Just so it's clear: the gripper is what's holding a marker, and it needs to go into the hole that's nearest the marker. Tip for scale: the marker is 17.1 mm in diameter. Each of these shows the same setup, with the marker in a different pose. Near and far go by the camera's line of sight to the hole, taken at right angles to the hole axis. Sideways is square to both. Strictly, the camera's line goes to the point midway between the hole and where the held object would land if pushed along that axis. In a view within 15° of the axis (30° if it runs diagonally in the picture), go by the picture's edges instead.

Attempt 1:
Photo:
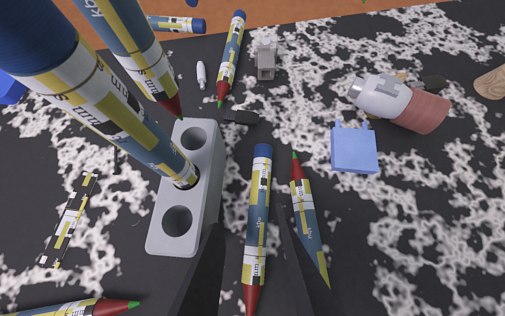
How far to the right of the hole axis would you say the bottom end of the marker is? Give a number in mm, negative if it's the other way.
0.0
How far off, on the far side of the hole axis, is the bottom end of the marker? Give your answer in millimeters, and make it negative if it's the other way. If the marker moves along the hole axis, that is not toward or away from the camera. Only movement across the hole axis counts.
0.0
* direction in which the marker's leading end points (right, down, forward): [0.02, 0.37, 0.93]
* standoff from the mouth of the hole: 25.4 mm

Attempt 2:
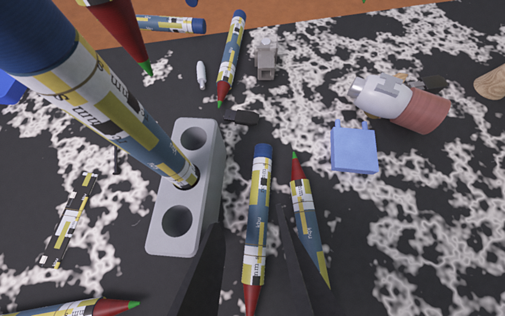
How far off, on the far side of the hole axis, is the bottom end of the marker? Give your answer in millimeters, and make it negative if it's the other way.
-1.7
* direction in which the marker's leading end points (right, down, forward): [0.12, 0.56, 0.82]
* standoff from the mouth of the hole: 64.6 mm

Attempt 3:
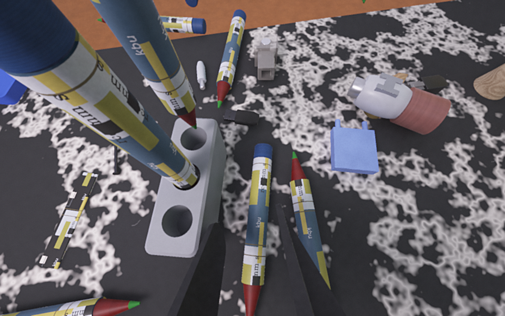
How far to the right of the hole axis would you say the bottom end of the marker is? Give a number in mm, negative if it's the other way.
4.8
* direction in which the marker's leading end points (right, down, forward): [0.02, 0.36, 0.93]
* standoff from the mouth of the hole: 10.2 mm

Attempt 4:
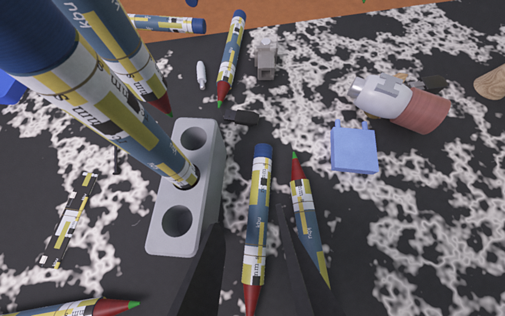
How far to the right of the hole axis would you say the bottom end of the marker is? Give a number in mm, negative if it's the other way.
-4.2
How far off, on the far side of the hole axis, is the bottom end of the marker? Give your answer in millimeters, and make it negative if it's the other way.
8.4
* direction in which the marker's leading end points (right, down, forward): [0.00, 0.32, 0.95]
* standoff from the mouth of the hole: 22.3 mm
